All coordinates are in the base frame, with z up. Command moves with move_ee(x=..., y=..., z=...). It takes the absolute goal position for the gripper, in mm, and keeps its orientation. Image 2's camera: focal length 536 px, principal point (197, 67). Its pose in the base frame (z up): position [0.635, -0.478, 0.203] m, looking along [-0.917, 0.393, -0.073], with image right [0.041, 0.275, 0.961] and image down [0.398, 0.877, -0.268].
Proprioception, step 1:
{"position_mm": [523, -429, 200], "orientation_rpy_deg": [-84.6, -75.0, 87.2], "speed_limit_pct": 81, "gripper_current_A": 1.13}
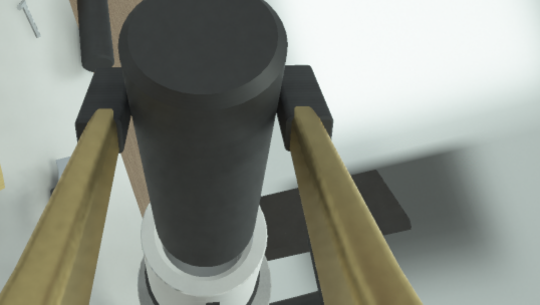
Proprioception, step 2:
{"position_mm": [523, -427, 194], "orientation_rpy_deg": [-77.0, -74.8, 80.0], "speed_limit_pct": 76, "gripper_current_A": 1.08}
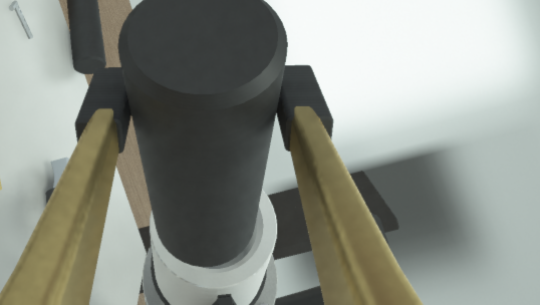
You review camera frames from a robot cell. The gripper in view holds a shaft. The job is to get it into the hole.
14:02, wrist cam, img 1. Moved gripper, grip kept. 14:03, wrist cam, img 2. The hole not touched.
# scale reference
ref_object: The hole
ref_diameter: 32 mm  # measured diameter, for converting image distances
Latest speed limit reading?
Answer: 76%
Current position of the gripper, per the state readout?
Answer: [523, -427, 194]
